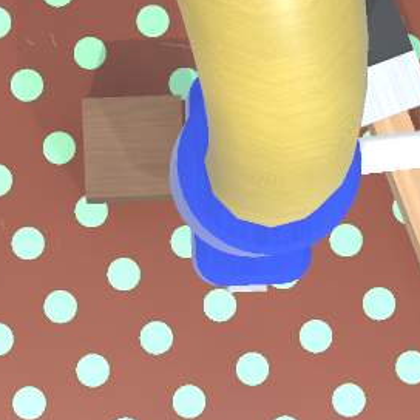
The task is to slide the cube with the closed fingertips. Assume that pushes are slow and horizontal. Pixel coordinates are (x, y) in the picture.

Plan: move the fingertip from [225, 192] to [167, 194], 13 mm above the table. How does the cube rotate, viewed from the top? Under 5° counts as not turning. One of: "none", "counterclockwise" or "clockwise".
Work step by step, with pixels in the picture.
In the picture, it goes mostly left.
The center of mass is at [132, 151].
The push's line passes below the center of mass.
Pushing left, below the center of mass, turns it clockwise.
Answer: clockwise
